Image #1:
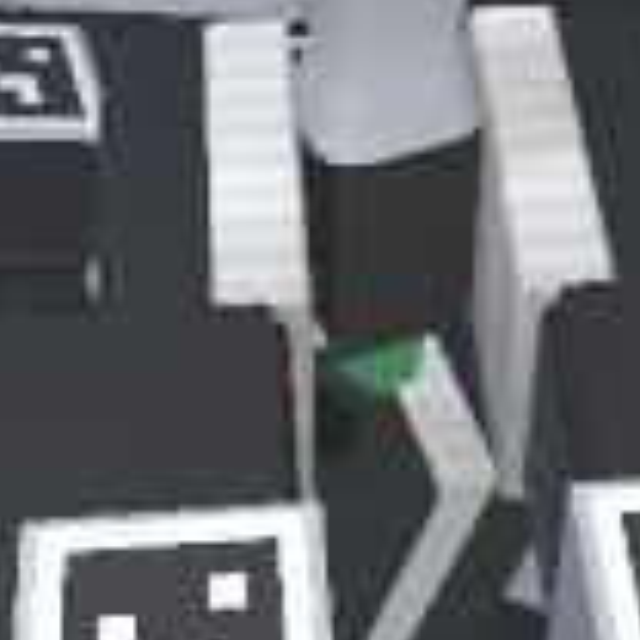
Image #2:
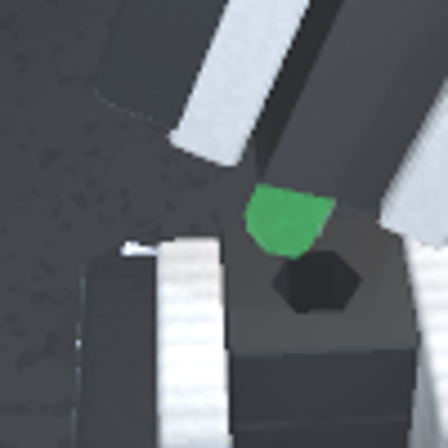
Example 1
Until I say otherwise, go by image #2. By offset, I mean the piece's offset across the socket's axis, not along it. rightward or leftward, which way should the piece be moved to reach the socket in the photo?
rightward
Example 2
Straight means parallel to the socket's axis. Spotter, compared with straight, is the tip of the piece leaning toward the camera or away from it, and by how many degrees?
Toward the camera, 5°
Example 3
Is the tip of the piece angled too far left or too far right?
Too far left
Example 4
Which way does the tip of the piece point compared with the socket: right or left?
Left
